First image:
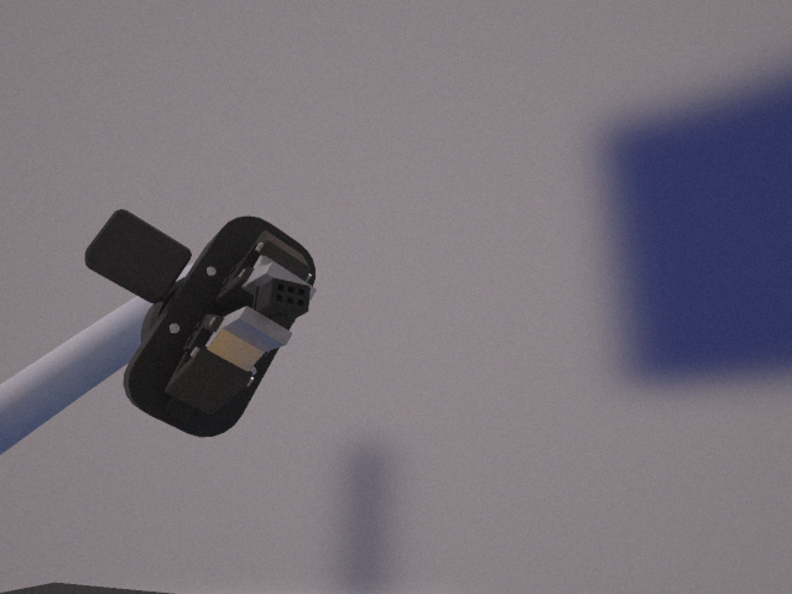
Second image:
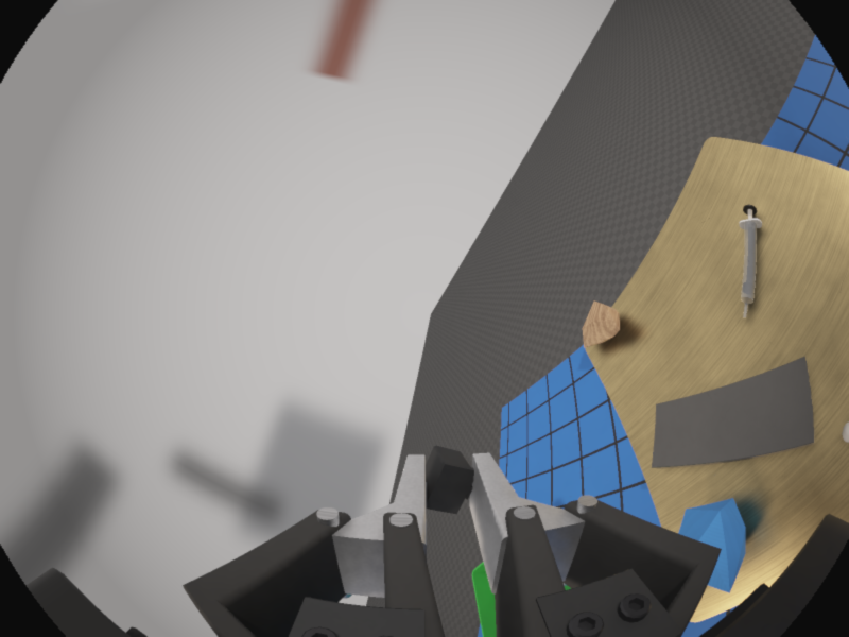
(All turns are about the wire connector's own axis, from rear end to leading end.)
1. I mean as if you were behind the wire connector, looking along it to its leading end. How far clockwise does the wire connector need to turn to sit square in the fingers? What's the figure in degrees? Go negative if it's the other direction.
-21.1
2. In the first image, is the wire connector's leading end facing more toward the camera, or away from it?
Toward
